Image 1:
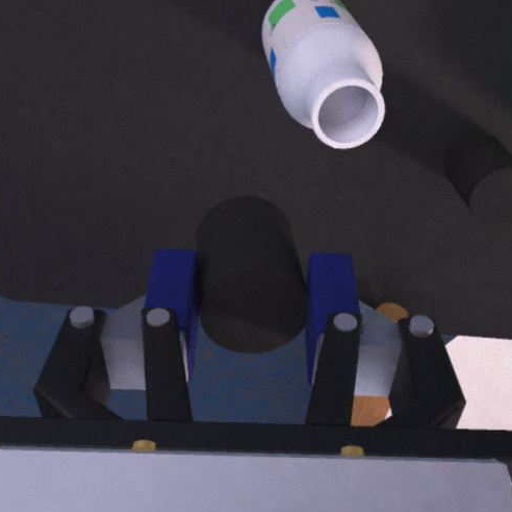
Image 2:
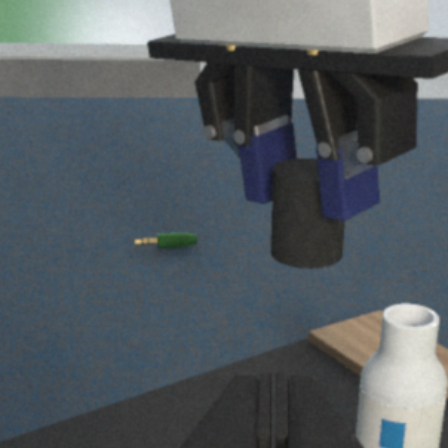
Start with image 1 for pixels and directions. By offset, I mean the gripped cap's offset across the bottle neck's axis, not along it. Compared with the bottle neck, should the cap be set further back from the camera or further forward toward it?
Further forward
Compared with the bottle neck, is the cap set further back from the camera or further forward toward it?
Further back
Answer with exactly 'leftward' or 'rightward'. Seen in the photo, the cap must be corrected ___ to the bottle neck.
rightward
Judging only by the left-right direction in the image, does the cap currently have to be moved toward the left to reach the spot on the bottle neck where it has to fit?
No
